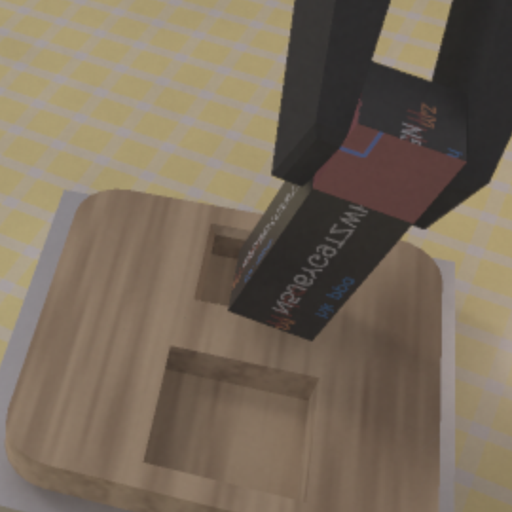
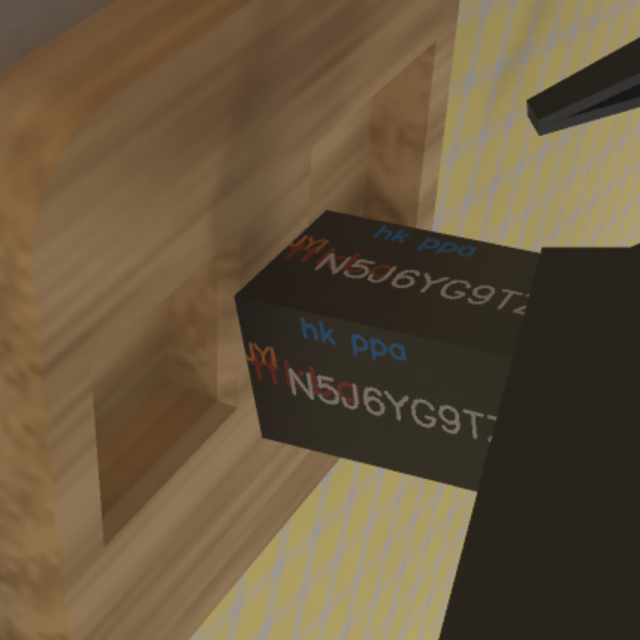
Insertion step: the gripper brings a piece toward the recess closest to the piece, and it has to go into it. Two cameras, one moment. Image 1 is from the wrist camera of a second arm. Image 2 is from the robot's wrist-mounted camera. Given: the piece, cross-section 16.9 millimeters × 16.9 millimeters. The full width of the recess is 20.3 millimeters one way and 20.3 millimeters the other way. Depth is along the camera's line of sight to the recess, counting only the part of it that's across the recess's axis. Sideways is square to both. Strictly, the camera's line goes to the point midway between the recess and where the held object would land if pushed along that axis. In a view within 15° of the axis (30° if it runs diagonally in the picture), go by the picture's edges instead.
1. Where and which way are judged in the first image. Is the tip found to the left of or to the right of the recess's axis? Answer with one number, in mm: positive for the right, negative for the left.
4

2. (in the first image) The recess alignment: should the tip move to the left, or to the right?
Left

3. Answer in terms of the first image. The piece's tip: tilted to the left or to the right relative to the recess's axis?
Left

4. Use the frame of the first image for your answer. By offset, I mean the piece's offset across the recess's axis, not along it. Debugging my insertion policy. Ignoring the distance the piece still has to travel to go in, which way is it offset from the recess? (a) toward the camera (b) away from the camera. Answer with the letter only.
a

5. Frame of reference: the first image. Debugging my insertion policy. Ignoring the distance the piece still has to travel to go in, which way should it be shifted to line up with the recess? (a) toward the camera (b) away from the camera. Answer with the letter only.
b
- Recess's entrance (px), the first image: (259, 271)
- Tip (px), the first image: (274, 295)
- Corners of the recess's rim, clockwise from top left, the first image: (216, 229), (313, 247), (304, 316), (202, 295)
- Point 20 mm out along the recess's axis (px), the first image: (285, 197)
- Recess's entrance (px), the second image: (172, 389)
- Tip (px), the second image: (293, 322)
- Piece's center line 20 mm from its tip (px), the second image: (473, 363)
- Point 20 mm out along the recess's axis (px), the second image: (357, 466)
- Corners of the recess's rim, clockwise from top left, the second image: (102, 368), (231, 252), (229, 405), (113, 526)
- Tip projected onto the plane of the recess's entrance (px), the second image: (240, 301)
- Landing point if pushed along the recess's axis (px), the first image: (266, 315)

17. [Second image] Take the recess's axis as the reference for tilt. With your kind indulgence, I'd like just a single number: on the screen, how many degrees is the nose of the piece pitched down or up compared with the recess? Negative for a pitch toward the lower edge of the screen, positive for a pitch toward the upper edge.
-8.1°

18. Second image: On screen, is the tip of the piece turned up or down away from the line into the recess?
down
